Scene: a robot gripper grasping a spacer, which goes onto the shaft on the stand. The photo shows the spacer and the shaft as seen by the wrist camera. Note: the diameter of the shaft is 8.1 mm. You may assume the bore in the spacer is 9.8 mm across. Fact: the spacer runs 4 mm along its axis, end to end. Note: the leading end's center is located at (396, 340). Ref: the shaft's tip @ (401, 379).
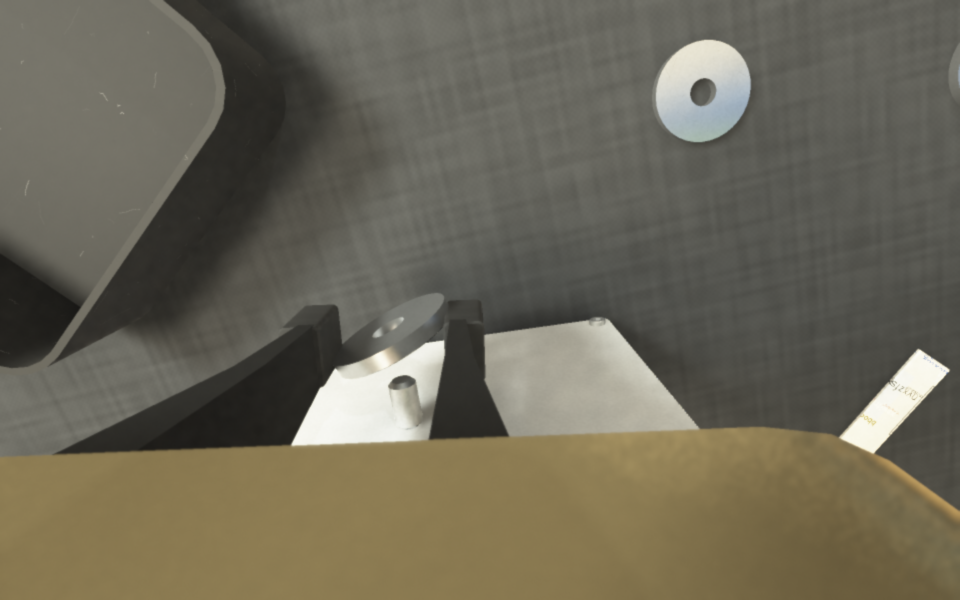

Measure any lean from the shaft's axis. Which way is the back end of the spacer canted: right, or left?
It's canted left.

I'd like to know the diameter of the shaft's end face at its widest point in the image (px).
20

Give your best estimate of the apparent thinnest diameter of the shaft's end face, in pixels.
8

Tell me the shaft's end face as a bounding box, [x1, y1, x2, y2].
[391, 375, 410, 383]

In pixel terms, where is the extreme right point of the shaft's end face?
(410, 377)

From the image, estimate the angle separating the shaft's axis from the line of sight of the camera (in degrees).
66

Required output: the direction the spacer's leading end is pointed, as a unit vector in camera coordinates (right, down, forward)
[0.46, 0.84, 0.28]

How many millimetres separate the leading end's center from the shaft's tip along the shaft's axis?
11.9 mm

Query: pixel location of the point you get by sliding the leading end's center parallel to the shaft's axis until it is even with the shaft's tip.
(403, 379)
